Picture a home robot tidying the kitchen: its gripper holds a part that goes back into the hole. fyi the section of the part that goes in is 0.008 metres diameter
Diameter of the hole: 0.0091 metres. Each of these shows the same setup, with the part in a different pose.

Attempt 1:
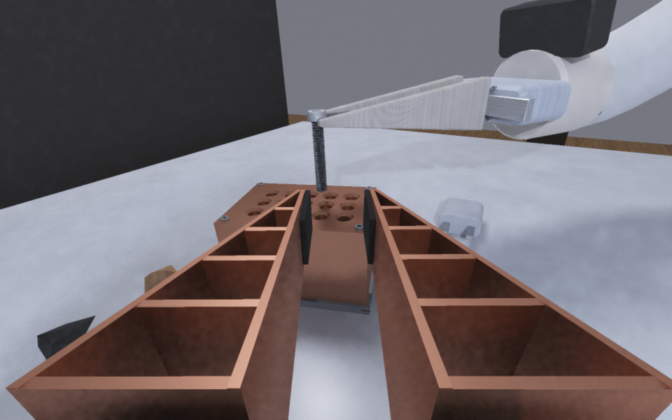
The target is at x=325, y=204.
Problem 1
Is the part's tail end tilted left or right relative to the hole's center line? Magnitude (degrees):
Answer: 0°
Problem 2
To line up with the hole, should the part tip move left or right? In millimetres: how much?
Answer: right, 2.2 mm
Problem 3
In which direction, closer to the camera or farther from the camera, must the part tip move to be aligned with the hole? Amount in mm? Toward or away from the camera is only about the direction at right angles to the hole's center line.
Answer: farther, 1.0 mm

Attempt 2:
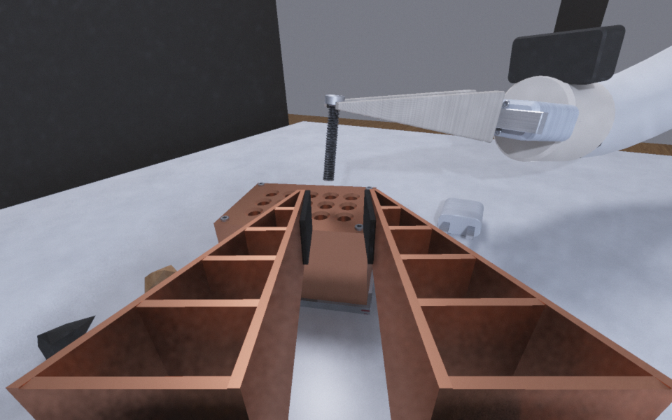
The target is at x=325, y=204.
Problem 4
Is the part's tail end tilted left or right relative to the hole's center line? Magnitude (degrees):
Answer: right, 8°
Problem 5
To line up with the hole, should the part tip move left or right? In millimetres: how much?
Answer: left, 2.8 mm
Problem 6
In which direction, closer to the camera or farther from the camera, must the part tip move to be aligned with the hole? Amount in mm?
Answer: farther, 5.2 mm

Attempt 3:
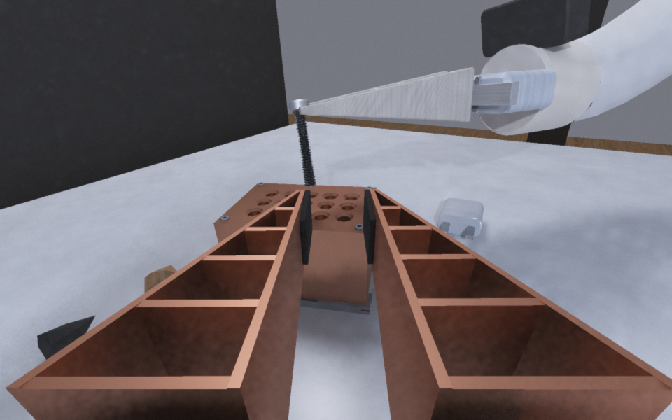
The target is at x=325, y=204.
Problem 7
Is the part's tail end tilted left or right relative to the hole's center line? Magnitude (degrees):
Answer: left, 4°
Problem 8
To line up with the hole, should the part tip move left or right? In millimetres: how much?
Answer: right, 9.5 mm
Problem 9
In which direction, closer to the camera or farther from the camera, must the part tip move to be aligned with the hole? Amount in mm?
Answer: farther, 10.6 mm
